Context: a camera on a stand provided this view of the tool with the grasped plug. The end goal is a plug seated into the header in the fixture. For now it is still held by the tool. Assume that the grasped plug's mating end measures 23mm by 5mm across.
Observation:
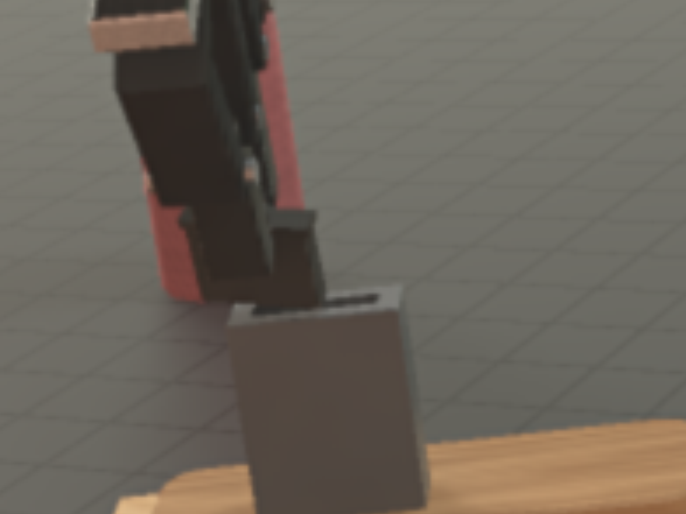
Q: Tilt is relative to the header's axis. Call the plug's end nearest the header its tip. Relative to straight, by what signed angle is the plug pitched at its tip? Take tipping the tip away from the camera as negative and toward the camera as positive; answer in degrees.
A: -21°
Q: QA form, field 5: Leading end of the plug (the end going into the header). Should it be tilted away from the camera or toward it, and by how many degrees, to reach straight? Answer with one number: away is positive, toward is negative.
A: -21°
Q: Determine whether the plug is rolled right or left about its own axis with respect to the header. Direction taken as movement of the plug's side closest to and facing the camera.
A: Left
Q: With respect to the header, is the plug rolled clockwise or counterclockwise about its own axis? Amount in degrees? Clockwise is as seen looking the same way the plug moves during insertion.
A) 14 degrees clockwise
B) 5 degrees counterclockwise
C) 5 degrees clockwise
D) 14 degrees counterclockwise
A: A
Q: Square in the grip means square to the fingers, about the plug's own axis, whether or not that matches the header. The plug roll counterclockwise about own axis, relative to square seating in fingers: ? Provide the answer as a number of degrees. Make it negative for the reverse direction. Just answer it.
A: -14
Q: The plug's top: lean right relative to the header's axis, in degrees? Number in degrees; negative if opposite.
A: -2
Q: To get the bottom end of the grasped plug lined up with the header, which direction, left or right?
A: Right
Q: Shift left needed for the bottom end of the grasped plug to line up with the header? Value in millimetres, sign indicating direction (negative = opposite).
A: -8.8
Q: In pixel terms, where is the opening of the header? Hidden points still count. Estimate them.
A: (314, 305)
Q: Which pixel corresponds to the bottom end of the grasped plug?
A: (264, 297)
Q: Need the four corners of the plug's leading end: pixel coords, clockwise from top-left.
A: (209, 284), (328, 292), (320, 310), (200, 302)
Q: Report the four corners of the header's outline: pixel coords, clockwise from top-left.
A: (252, 307), (380, 293), (377, 303), (248, 317)
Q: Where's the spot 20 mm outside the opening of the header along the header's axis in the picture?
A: (299, 202)
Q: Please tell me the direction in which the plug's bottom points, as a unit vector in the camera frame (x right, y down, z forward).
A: [0.07, 0.78, 0.62]
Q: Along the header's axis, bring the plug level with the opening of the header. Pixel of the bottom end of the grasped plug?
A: (266, 312)
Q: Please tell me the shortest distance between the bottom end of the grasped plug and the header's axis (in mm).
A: 8.8
